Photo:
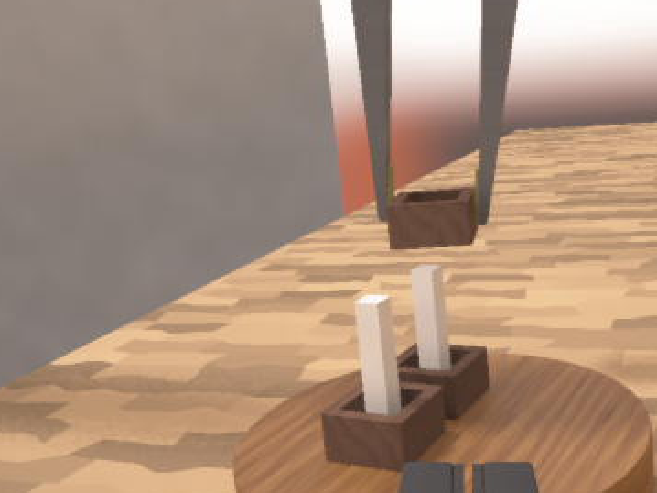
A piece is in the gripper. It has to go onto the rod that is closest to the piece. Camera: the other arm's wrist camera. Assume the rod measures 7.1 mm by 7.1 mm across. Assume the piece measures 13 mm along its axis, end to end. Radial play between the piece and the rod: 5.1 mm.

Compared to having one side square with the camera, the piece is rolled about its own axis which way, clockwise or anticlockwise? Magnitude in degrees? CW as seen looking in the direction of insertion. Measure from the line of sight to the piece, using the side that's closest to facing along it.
9° clockwise

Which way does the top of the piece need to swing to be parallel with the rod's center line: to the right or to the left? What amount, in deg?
0°

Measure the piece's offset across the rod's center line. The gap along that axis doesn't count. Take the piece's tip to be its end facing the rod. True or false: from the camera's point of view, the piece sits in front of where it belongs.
False

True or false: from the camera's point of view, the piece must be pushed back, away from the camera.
False

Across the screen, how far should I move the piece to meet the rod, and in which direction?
3.9 mm to the left

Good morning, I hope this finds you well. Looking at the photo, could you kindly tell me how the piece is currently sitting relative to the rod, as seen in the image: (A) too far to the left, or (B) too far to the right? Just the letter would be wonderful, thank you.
B

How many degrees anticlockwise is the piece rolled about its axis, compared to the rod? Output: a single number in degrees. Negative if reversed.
19

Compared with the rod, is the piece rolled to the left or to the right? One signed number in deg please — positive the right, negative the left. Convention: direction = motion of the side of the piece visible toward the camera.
19

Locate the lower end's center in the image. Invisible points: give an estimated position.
(436, 238)

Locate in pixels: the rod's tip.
(426, 268)

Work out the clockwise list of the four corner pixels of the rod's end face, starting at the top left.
(410, 270), (421, 264), (441, 265), (431, 271)

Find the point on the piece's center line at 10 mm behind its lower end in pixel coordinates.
(433, 207)

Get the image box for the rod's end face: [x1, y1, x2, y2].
[410, 264, 441, 271]

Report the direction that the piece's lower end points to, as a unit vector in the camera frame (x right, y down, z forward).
[0.09, 0.99, 0.14]

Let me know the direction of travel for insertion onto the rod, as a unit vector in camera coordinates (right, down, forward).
[0.09, 0.99, 0.13]

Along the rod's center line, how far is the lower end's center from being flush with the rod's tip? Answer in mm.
6.9 mm

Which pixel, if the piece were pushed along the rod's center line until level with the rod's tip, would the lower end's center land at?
(438, 260)
